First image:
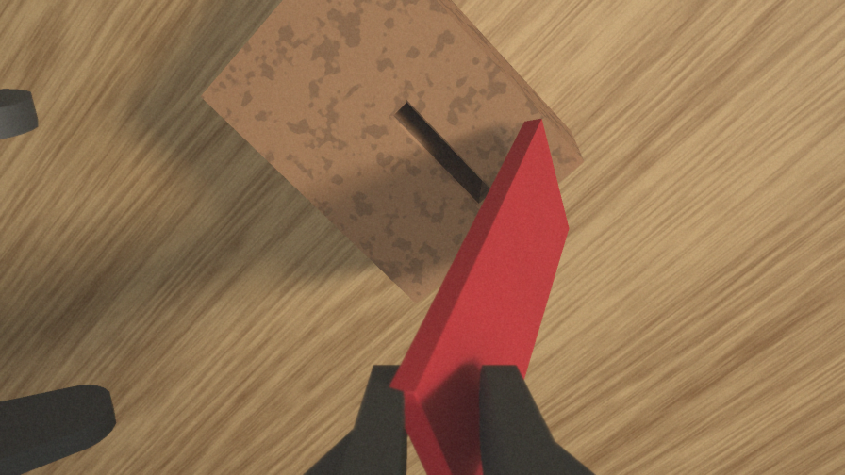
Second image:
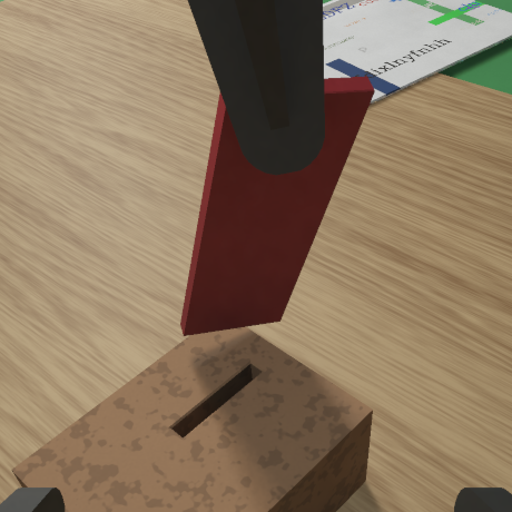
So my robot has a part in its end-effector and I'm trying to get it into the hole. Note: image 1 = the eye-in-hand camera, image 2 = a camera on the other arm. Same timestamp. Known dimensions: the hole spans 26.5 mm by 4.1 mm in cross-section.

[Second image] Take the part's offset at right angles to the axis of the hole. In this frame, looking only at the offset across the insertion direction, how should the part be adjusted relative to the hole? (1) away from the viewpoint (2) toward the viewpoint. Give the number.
2

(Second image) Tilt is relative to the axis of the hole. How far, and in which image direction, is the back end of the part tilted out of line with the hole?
12° to the right

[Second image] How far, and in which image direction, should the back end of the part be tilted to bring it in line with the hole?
12° to the left

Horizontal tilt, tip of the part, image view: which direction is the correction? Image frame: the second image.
Right

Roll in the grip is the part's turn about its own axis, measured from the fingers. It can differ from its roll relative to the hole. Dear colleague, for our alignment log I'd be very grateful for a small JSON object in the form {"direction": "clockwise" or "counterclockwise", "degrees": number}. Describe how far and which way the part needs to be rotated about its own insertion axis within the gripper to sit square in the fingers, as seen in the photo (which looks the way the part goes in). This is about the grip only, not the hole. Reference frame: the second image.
{"direction": "clockwise", "degrees": 19}

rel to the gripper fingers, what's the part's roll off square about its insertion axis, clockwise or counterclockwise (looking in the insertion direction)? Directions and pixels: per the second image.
counterclockwise

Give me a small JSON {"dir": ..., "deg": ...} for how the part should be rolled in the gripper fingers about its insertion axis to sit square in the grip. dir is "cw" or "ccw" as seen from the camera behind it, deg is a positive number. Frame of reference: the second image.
{"dir": "cw", "deg": 19}

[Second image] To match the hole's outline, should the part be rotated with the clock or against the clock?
against

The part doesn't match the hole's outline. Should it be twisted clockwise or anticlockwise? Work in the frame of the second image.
anticlockwise

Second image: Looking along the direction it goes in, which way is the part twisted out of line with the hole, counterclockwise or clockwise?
It's twisted 29° clockwise out of line.

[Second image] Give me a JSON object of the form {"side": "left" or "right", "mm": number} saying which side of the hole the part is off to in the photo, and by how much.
{"side": "right", "mm": 5.9}

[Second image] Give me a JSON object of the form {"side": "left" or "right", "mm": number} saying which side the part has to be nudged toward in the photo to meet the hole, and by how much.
{"side": "left", "mm": 5.9}

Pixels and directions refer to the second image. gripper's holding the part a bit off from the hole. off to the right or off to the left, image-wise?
to the right

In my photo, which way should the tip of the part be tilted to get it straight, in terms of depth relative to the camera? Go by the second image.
Toward the camera

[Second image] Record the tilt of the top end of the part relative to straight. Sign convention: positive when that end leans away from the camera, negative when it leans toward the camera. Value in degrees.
-15°
